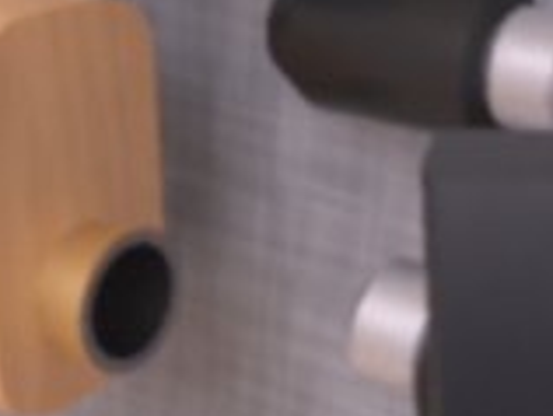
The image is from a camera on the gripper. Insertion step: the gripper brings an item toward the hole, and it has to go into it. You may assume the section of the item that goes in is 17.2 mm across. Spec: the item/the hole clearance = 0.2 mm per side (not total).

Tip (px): (371, 313)
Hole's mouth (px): (132, 301)
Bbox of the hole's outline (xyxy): [89, 241, 173, 361]
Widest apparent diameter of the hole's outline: 123 px
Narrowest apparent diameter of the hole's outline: 77 px
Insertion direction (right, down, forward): [-0.91, -0.19, 0.36]
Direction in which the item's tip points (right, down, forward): [-0.90, -0.28, 0.33]
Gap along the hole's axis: 41.6 mm
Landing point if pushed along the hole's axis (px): (120, 251)
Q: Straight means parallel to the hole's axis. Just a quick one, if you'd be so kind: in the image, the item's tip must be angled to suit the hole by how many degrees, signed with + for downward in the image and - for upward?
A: +5°
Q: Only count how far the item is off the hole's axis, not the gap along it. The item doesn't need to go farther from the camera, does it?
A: Yes, it does.
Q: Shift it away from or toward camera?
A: Away
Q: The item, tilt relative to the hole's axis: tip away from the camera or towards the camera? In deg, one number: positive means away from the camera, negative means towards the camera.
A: -2
